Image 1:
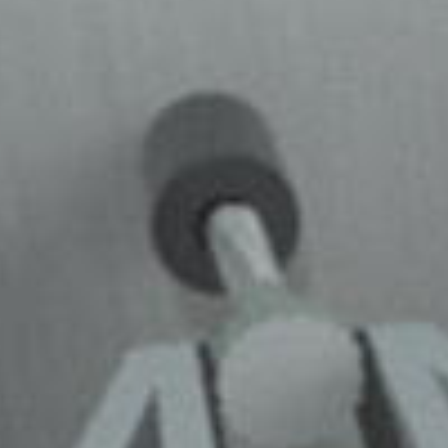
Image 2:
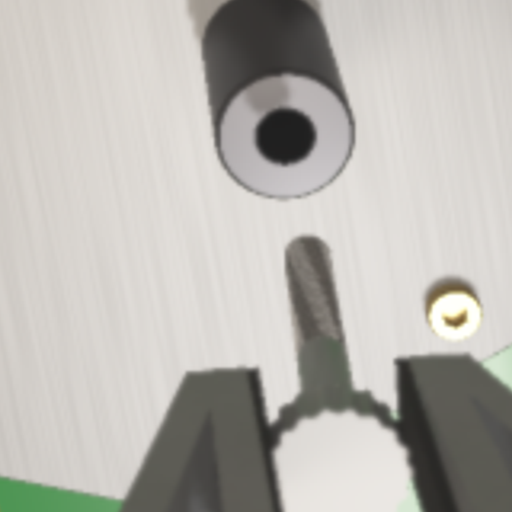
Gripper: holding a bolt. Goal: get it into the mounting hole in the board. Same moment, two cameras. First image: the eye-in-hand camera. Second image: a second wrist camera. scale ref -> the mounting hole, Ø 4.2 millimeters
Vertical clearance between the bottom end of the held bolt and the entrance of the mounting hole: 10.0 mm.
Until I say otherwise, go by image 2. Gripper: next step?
Shift the bolt 3.4 mm closer to the camera. Then guide it straight in.
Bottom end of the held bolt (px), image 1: (233, 228)
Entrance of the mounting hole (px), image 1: (226, 227)
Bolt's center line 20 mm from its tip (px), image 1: (281, 358)
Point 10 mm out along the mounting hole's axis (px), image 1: (239, 281)
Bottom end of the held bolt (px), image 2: (307, 255)
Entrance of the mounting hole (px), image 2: (285, 136)
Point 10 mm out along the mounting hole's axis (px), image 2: (301, 205)
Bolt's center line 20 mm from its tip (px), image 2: (334, 439)
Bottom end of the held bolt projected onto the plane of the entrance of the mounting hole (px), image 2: (291, 183)
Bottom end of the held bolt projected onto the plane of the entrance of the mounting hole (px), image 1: (220, 176)
